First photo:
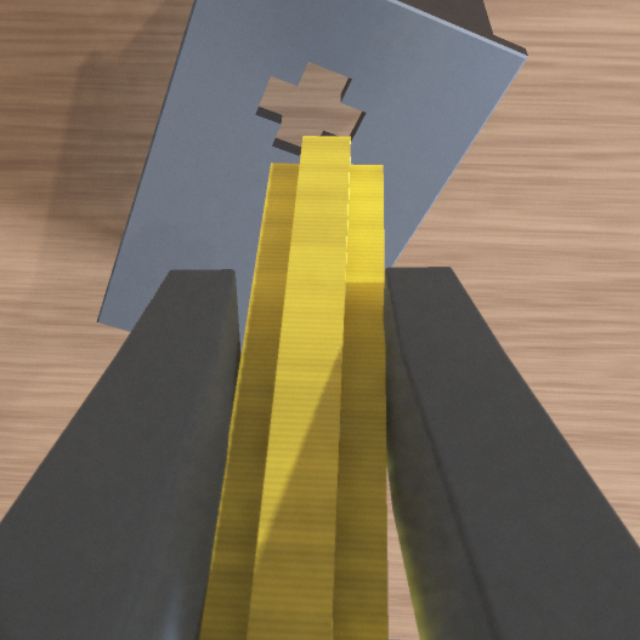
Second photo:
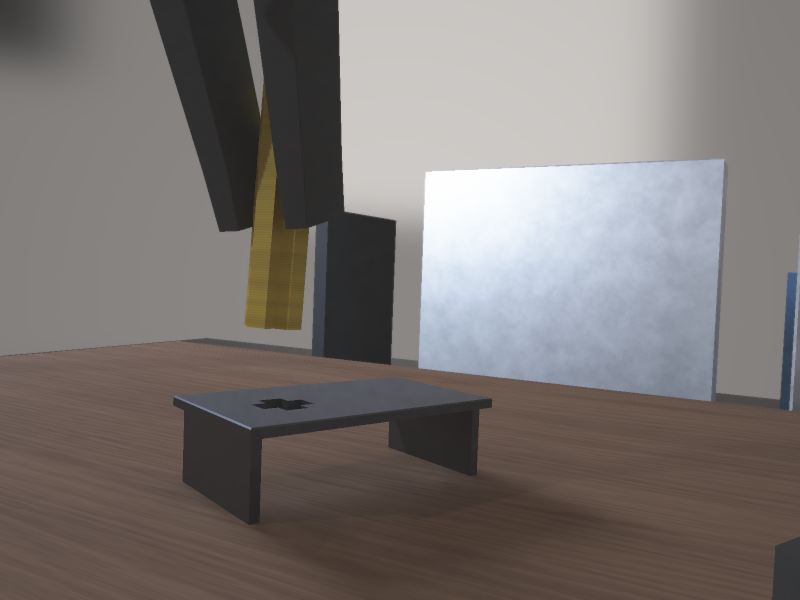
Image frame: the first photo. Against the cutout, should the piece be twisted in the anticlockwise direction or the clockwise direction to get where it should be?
clockwise

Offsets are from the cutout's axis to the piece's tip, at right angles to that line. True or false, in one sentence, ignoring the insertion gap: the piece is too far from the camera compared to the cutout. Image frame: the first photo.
False, it is not too far from the camera.

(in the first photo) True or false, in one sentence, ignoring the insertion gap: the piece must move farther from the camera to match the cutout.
True, it must move farther from the camera.

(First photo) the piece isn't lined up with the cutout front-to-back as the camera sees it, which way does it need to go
back, away from the camera

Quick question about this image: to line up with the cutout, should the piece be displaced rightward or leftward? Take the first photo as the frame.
It should be displaced leftward.

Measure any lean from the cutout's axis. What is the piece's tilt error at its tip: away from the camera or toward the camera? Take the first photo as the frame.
The tip is off by 3° toward the camera.

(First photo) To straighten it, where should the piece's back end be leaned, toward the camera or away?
It should be leaned toward the camera.
